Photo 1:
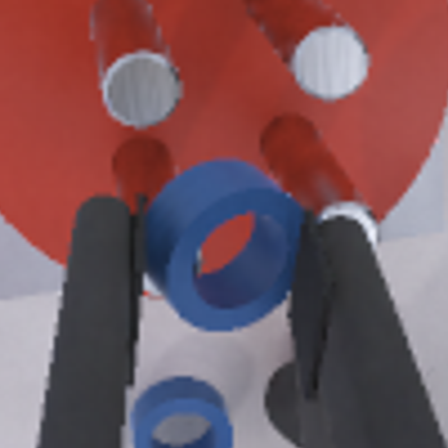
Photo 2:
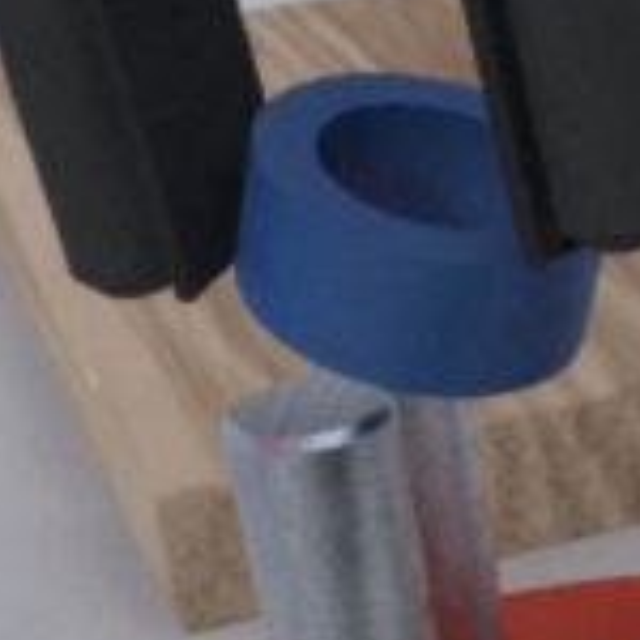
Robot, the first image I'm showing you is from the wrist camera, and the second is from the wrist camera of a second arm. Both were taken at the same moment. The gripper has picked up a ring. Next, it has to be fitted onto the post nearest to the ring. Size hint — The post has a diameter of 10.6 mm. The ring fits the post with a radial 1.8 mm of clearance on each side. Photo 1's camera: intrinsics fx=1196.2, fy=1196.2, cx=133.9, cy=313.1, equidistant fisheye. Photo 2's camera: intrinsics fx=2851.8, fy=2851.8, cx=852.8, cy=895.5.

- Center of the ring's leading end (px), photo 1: (208, 229)
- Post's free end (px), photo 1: (166, 265)
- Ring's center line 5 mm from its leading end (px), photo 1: (225, 246)
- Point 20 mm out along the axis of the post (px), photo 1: (182, 332)
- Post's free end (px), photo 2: (306, 406)
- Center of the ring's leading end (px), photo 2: (412, 299)
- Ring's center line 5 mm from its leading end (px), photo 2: (424, 228)
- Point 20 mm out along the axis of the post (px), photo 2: (243, 77)
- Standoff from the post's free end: 4 mm
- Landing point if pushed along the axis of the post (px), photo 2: (421, 359)
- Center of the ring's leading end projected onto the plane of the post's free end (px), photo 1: (204, 218)
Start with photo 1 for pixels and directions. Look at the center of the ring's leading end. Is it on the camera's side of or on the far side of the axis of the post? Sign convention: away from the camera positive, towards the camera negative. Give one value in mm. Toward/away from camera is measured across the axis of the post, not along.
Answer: -5
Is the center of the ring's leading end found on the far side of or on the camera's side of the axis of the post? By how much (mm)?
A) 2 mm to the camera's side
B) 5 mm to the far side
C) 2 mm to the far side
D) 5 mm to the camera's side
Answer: D
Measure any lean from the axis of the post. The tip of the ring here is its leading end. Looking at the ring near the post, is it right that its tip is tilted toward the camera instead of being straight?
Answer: Yes
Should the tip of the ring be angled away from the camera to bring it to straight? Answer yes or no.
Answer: yes
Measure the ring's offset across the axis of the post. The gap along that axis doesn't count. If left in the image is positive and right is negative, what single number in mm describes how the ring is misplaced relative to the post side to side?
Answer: -7 mm
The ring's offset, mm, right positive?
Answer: 7 mm
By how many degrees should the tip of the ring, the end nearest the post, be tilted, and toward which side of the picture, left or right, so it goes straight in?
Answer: 17° to the right
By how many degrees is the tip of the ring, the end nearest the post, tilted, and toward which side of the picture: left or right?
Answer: 17° to the left
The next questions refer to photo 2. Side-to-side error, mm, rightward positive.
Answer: 7 mm
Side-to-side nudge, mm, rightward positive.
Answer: -7 mm
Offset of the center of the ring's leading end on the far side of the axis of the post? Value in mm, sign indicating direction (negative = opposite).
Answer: 5
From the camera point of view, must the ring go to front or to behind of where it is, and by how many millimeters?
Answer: To front, 5 mm
